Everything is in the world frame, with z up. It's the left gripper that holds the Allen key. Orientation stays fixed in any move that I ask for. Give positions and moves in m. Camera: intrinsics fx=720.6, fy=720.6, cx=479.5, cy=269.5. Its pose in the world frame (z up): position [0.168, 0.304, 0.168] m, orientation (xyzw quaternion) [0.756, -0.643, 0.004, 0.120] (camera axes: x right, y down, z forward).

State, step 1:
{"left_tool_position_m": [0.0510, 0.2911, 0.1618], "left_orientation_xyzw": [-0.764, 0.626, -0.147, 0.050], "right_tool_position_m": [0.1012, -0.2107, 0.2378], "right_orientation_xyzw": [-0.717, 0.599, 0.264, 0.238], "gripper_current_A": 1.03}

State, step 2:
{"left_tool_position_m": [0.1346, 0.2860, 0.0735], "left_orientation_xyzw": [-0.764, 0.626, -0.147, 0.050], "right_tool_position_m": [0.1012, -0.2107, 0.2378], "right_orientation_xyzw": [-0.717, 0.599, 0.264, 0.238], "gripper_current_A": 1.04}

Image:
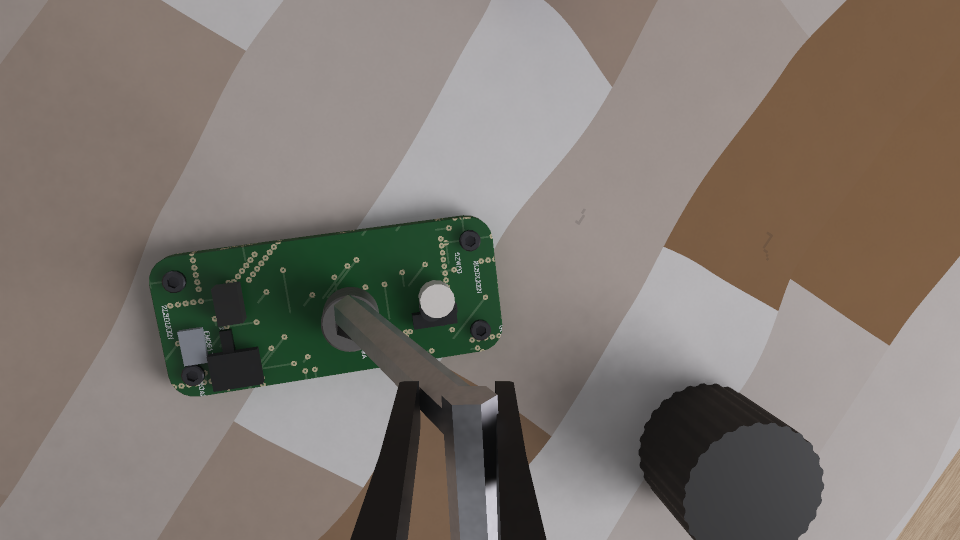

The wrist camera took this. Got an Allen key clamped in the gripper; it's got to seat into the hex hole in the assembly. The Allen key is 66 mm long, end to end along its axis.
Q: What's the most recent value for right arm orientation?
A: [-0.717, 0.599, 0.264, 0.238]
